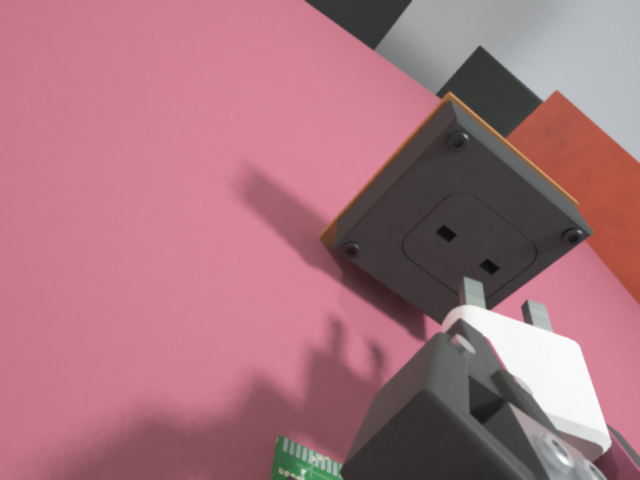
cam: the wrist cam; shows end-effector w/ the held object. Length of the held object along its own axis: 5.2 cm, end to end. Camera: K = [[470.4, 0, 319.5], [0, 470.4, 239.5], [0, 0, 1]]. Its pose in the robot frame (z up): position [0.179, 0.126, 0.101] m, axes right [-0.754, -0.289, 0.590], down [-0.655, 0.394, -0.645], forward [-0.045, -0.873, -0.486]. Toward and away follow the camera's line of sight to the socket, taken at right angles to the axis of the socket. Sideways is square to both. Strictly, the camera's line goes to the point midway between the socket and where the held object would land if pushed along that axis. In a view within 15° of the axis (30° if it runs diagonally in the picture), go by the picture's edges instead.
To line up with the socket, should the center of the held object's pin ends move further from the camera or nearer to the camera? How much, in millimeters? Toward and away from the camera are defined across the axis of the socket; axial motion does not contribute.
nearer, 4.9 mm

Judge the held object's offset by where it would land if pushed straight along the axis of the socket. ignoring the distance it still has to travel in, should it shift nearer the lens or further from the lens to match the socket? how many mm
nearer the lens, 4.9 mm

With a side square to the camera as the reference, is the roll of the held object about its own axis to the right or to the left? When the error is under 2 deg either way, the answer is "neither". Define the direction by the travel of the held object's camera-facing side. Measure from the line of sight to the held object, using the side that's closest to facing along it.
right

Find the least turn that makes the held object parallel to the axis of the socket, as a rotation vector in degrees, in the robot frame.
[5, 1, 0]

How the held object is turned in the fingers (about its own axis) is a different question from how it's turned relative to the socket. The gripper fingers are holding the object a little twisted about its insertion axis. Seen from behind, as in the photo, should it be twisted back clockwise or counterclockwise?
Clockwise

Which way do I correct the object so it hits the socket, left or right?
left

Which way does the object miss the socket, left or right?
right

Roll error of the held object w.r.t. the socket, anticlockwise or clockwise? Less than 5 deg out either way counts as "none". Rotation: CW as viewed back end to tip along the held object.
anticlockwise

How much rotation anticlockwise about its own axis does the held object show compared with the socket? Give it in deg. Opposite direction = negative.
+20

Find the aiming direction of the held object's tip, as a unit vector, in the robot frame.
[0.20, -0.98, 0.09]

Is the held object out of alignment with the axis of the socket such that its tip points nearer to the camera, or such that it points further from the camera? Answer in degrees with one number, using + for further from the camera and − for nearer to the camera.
-3

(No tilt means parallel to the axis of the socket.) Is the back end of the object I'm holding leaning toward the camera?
No.

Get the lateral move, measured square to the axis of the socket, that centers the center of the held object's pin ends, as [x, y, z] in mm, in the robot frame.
[7.6, 1.5, -3.3]

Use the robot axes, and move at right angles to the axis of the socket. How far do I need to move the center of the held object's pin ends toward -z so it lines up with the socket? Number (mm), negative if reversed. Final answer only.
+3.3

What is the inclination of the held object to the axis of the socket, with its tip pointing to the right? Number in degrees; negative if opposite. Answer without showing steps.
+4

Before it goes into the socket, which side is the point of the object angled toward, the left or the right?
It's angled toward the right.
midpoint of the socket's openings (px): [468, 250]
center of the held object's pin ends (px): [501, 293]
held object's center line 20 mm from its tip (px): [509, 338]
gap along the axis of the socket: 22.7 mm
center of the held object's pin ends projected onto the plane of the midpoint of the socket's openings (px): [489, 256]
